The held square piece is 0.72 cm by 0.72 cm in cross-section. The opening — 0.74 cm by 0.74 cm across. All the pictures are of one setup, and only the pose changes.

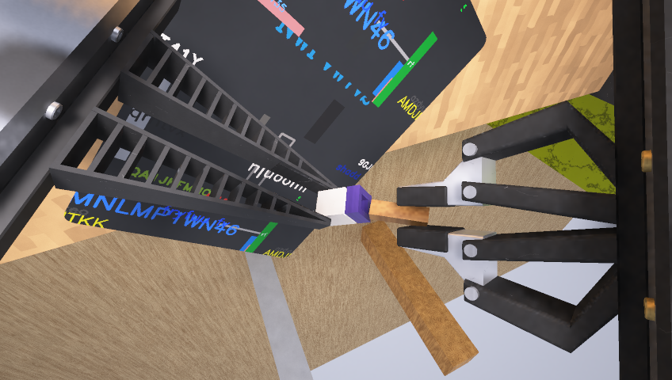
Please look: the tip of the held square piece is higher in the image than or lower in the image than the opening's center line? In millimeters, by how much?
2.9 mm lower

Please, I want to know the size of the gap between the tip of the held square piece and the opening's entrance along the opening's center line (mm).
3.2

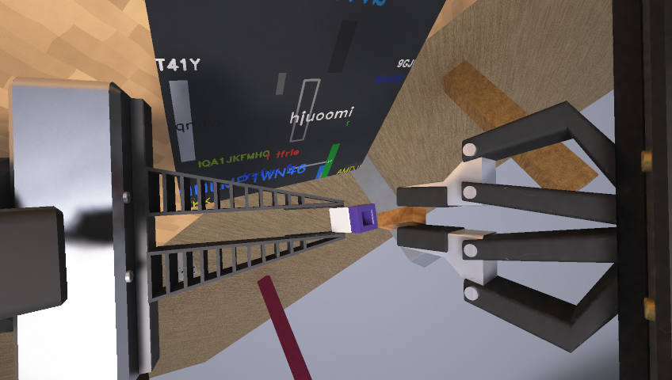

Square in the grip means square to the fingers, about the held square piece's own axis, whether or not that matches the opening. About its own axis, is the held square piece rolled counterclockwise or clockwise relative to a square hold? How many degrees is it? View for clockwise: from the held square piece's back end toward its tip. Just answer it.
14° clockwise

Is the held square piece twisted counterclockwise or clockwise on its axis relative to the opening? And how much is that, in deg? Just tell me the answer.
22° clockwise

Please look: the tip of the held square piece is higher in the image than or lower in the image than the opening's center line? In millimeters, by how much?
2.0 mm lower

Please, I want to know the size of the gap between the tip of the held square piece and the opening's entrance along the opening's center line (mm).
12.1

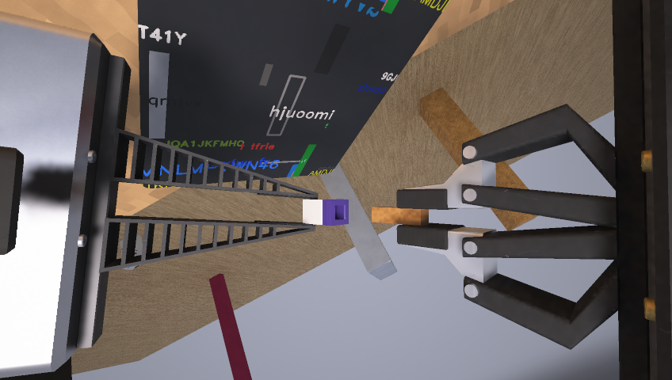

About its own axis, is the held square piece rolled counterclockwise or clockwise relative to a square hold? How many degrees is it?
0°

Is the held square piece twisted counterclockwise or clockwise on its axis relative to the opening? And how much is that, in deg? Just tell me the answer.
0°

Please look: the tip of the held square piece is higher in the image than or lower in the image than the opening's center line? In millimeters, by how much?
0.0 mm

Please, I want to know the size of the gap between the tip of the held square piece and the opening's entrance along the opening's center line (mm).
23.6

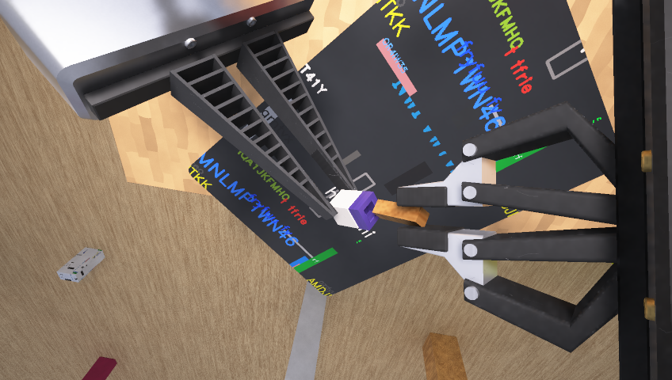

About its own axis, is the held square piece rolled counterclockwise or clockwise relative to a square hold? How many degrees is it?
28° clockwise

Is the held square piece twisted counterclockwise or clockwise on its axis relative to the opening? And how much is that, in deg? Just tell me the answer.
23° counterclockwise

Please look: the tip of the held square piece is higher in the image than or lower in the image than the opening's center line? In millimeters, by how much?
1.5 mm higher

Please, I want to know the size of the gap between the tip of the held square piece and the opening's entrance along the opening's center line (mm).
2.9

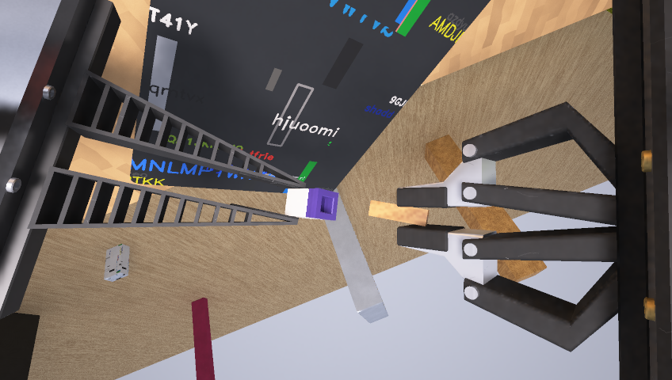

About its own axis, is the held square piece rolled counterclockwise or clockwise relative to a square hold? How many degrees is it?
4° clockwise

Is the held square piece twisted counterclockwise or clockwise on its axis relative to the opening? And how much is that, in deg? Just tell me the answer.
4° counterclockwise

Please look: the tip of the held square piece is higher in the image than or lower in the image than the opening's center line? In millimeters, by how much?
0.8 mm lower

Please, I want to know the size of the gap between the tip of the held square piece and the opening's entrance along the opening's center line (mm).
16.4

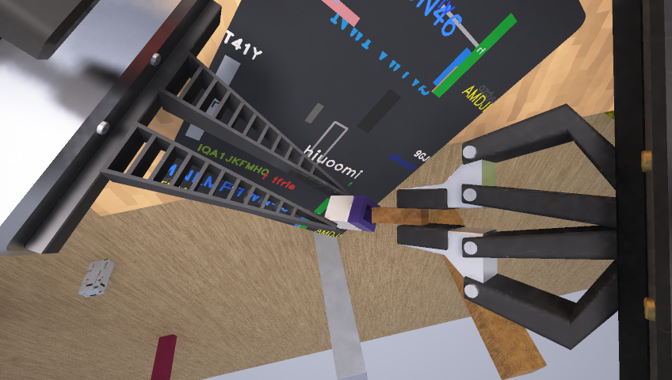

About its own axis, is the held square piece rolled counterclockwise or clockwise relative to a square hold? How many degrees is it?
0°

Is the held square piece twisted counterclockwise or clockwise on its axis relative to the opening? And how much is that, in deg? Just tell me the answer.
24° counterclockwise

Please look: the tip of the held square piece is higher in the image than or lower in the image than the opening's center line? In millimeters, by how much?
0.2 mm lower

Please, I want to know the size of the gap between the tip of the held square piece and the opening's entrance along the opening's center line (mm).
2.0

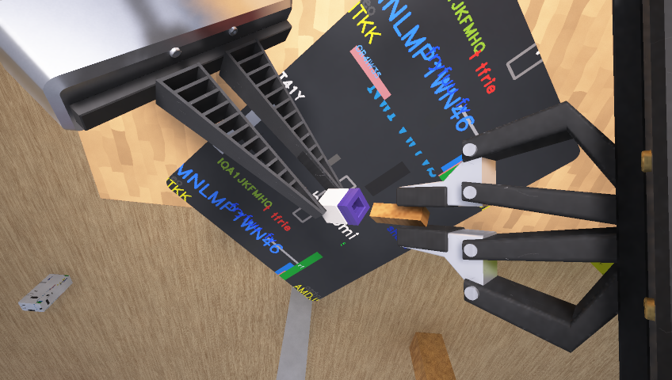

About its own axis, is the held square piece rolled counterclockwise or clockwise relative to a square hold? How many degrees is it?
30° clockwise

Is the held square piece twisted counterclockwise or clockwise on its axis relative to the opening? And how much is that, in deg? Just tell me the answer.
19° counterclockwise

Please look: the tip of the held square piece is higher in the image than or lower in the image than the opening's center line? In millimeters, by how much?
2.7 mm lower

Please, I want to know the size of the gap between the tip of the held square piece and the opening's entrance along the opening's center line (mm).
12.4
